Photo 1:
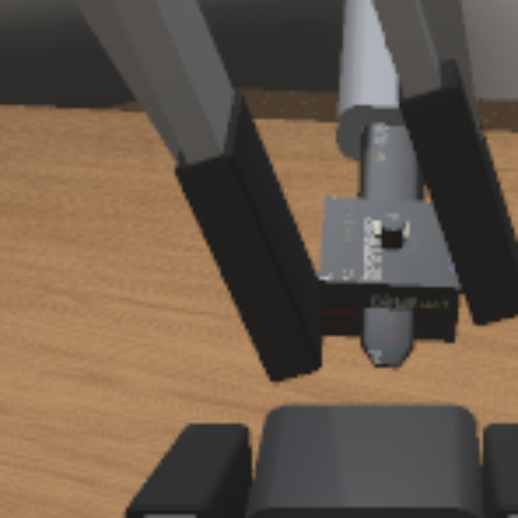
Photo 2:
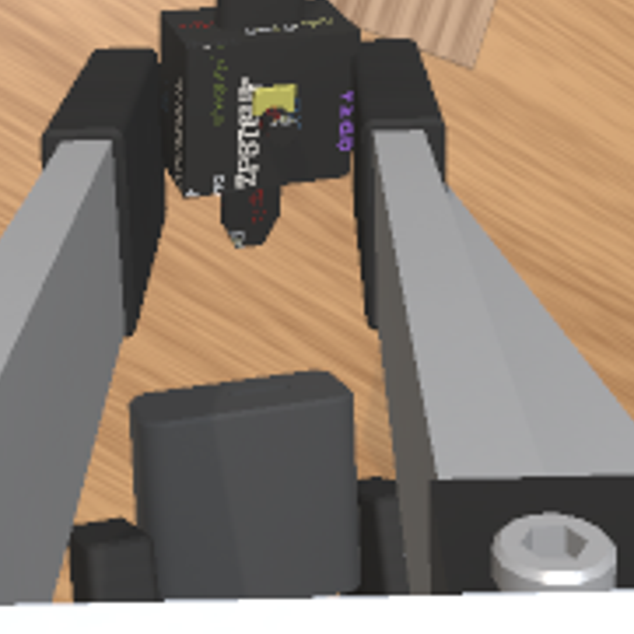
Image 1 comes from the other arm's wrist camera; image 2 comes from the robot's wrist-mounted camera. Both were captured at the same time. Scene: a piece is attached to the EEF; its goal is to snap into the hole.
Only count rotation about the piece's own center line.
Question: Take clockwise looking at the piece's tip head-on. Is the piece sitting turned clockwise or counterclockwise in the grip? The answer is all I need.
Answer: Clockwise

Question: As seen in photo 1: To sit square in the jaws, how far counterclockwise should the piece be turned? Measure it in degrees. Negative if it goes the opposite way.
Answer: 20.7
